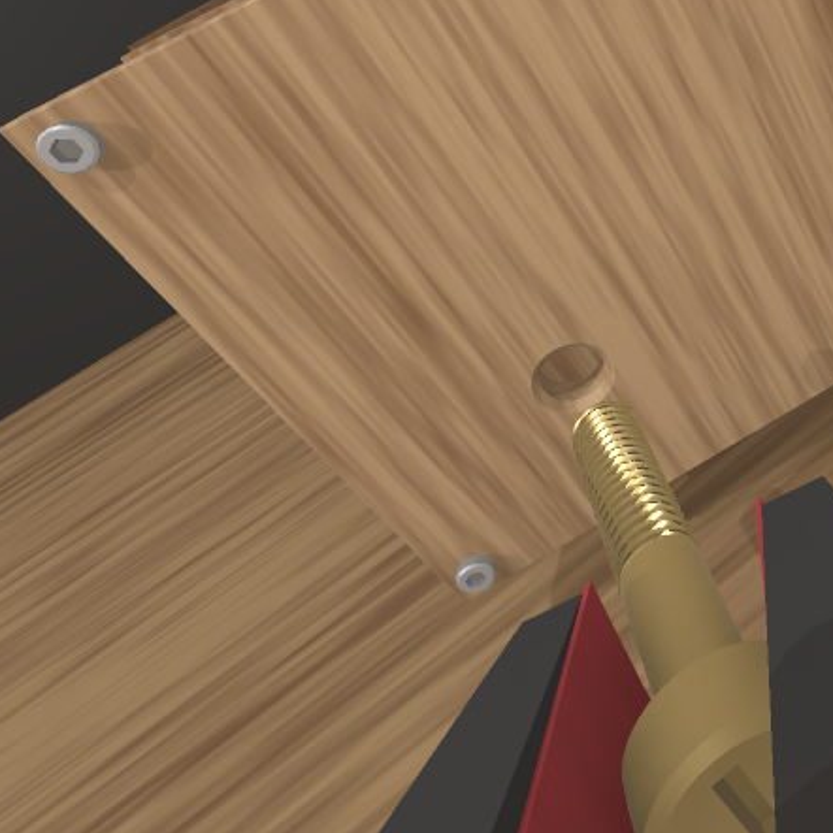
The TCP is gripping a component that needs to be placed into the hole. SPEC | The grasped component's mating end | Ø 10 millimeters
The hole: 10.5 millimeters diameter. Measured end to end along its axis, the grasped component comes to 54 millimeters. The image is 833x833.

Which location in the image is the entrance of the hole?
(573, 379)
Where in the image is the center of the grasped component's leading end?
(604, 430)
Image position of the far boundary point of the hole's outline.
(578, 405)
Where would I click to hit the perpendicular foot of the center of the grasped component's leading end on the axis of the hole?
(582, 436)
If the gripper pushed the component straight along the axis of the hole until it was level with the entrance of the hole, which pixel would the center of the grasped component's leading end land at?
(593, 373)
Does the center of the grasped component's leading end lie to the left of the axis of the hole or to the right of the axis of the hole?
right
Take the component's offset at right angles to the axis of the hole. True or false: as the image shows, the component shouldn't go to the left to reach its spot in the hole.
False
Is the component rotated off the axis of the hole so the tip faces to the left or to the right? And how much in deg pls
left, 7°
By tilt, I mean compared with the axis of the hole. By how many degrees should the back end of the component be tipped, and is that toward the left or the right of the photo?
7°, toward the left.
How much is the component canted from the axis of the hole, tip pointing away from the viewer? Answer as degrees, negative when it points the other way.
7
